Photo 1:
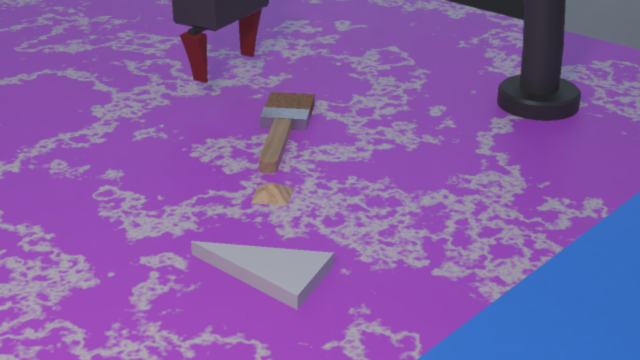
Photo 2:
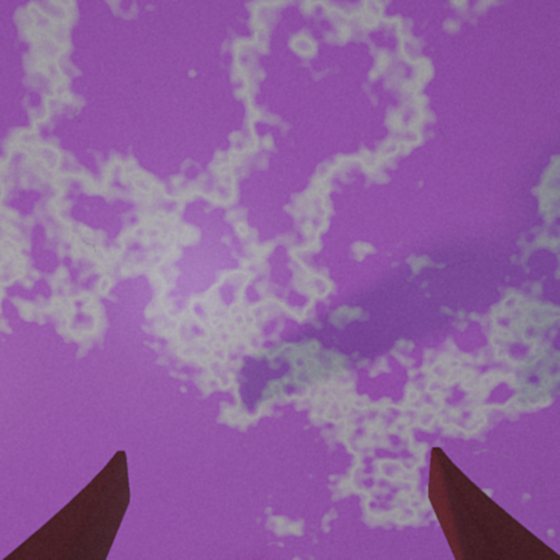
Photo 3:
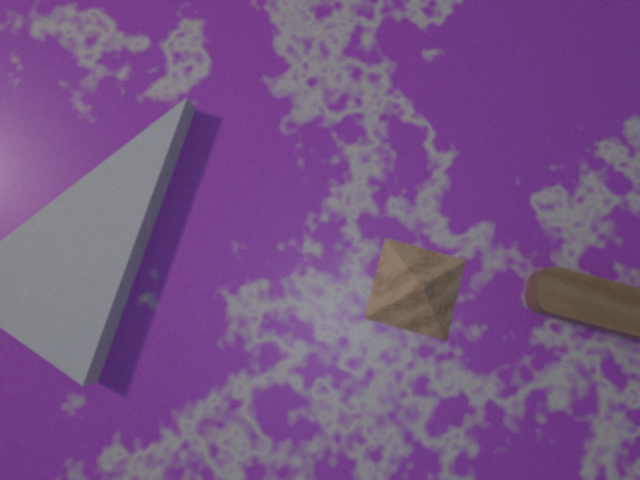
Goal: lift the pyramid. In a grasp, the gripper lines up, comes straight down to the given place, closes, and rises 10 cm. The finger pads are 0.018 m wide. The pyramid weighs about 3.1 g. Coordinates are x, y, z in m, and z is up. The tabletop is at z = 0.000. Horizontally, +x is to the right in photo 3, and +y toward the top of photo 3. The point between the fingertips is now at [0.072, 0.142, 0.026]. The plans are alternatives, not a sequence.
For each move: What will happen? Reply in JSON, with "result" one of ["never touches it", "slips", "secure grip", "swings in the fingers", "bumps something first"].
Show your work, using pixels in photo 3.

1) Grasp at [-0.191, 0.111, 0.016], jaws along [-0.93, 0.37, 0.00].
Open fingertips: [301, 250] and [532, 342]
Their height above the table: 0.016 m
Way in: clear.
Between the pads: nothing. They close 0.003 m short of it.
Answer: {"result": "never touches it"}

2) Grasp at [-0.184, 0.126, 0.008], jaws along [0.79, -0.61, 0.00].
Open fingertips: [335, 190] and [525, 332]
Their height above the table: 0.008 m
Way in: clear.
The fingers overlap it by 0.004 m from their tips.
They meet a corner or a slope.
That's too steep for friction to hold.
Answer: {"result": "slips"}
